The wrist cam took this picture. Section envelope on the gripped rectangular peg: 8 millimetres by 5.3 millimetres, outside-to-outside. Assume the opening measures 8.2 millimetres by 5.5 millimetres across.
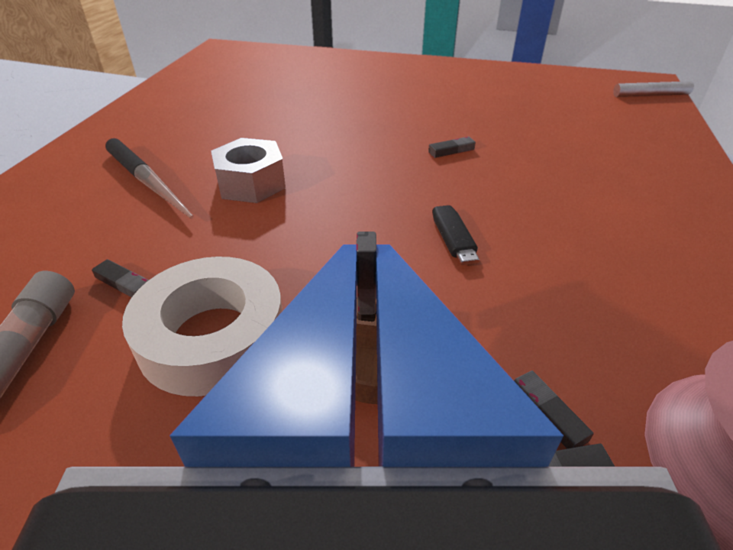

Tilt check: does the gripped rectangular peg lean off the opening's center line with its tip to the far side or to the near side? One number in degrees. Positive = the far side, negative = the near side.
5
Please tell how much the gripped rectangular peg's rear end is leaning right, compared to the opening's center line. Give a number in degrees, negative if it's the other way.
0
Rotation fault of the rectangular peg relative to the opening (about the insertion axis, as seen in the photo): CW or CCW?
CCW
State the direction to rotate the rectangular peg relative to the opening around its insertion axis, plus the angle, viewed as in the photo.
clockwise, 9°
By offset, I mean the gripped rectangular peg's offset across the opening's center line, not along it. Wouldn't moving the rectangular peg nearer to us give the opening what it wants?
No
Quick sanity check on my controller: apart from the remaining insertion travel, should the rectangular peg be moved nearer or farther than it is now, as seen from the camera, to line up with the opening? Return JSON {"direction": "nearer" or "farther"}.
{"direction": "farther"}
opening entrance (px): (367, 311)
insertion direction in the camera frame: [0.00, 0.75, 0.66]
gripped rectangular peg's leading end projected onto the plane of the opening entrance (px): (366, 319)
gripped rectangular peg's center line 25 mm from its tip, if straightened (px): (366, 238)
